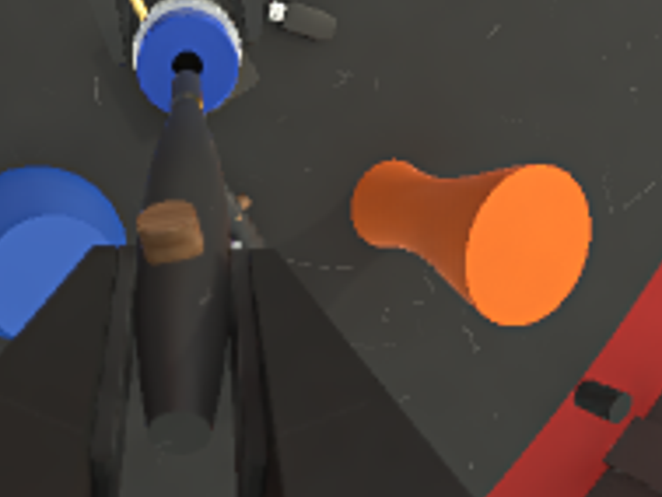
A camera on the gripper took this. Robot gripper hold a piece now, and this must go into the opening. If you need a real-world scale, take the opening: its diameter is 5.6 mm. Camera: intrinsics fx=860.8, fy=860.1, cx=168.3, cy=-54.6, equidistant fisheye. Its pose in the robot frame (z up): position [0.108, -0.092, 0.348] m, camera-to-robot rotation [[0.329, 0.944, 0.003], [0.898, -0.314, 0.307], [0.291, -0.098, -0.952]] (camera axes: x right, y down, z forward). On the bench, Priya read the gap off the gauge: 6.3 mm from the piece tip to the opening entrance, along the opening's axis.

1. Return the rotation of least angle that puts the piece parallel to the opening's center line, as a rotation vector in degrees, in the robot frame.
[-5, -10, -4]
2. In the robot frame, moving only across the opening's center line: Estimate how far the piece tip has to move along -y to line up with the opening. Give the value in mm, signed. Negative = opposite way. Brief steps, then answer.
Move right ≈ 0.2 mm, along [0.33, 0.89, 0.30]
Move toward the bottom of the picture ≈ -2.1 mm, along [0.94, -0.31, -0.11]
y: 0.2 × 0.89 + -2.1 × -0.31 = 0.8 mm
Answer: -0.8
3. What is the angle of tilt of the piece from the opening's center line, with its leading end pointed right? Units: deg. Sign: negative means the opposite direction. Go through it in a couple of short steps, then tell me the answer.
Leading end at (186, 83)
50 mm back along its center line: (183, 239)
If it were straight, that would be at (189, 157)
The difference has a component of 5.4 px left
At about 8.77 px/mm, that's 5.4 / 8.77 = 0.6 mm
Its tail end leans asin(0.6 / 50) = 1° that way, so its leading end points right
Answer: 1
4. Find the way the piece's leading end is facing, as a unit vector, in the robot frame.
[-0.19, 0.39, -0.90]
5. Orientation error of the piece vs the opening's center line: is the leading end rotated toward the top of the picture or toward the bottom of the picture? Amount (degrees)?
Up, 12 degrees
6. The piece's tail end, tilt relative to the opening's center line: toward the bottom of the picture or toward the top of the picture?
Down
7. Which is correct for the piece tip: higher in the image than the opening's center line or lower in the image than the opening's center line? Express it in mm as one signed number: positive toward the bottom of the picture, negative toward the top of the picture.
2.1
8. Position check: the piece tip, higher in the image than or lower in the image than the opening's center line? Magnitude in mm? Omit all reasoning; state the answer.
Lower, 2.1 mm
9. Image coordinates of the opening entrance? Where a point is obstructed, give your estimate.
(187, 66)
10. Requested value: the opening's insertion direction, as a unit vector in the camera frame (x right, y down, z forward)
[0.01, -0.01, 1.00]
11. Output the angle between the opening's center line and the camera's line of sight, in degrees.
8 degrees
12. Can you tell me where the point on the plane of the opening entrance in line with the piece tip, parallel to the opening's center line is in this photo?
(186, 77)
